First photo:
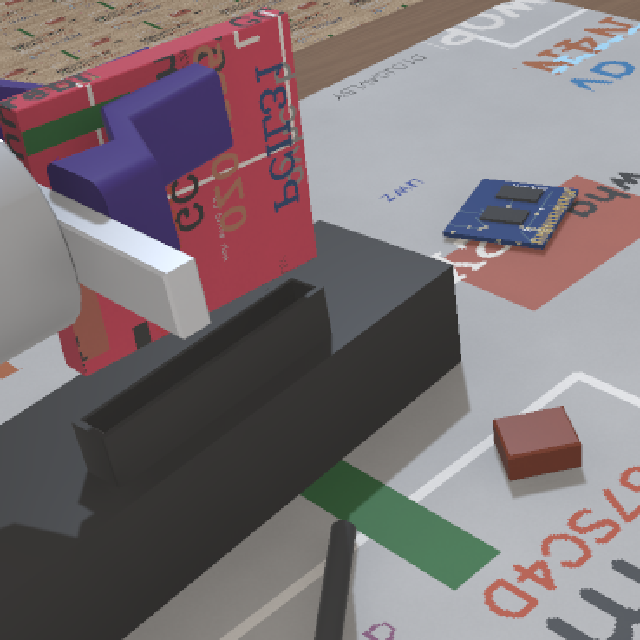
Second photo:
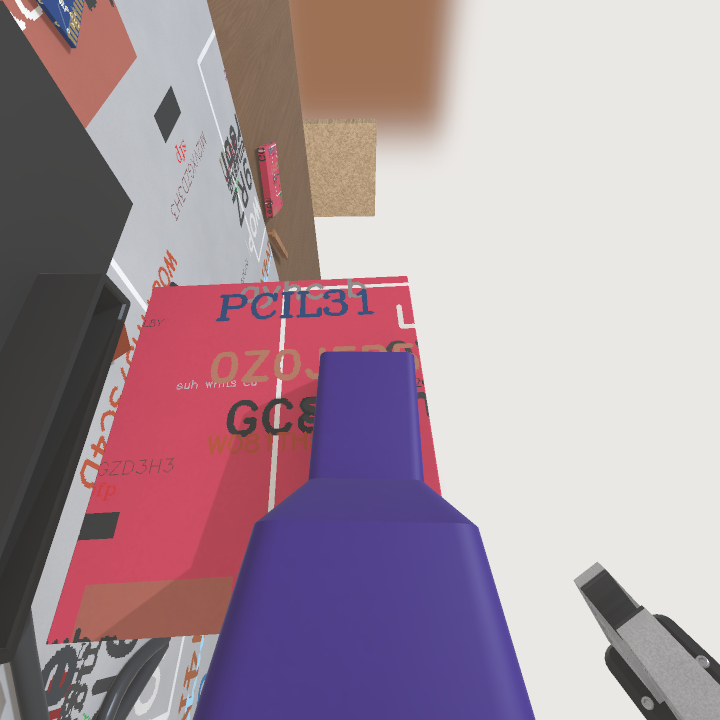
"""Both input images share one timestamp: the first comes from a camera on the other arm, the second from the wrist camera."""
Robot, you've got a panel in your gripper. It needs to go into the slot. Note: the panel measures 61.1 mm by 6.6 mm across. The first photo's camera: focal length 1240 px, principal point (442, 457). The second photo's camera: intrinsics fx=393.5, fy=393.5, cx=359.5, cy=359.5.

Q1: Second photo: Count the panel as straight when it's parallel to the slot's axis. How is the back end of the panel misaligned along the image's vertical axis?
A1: Tilted up
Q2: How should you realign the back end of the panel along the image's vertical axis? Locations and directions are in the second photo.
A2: Tilt it down
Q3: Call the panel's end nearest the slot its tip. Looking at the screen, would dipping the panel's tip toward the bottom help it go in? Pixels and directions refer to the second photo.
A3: No
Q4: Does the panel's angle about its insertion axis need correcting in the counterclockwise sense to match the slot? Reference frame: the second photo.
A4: Yes.
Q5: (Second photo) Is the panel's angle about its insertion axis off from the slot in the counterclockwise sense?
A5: No.
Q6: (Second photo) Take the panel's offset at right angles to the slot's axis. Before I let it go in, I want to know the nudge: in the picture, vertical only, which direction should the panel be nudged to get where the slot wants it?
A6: Down
